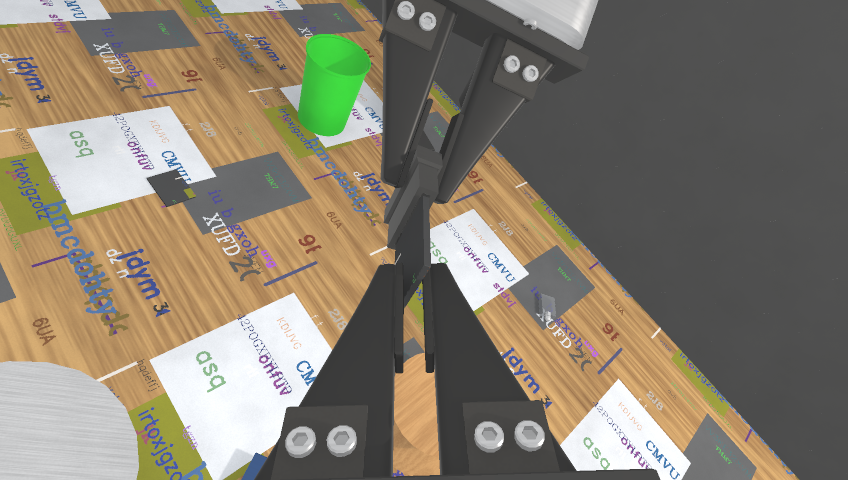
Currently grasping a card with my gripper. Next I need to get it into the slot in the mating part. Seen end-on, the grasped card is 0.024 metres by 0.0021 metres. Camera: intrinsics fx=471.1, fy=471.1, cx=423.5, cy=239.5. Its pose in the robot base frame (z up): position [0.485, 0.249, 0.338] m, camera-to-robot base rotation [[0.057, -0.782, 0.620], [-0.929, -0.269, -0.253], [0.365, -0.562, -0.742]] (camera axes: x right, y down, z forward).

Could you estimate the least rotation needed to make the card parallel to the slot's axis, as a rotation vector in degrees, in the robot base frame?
[0, 0, 0]
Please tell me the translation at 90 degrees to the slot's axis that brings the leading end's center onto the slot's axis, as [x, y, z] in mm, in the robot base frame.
[0.0, 0.0, 0.0]
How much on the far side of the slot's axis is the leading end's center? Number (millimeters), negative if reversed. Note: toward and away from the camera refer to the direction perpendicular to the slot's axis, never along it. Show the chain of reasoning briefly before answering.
Leading end at (411, 222), slot at (411, 221)
Gap along the axis ≈ 0.6 mm
Pushed straight in, it lands at (411, 221)
Its miss has a component of 0.0 px away from the camera
Scale that way ≈ 2.29 px/mm
Offset = 0.0 / 2.29 = 0.0 mm
Answer: 0.0
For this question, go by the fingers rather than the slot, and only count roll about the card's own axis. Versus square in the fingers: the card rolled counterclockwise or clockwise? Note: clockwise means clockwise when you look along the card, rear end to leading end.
clockwise
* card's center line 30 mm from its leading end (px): (410, 288)
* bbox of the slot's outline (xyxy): [394, 193, 429, 247]
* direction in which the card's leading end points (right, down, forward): [-0.01, -0.66, 0.75]
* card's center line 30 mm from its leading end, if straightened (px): (410, 287)
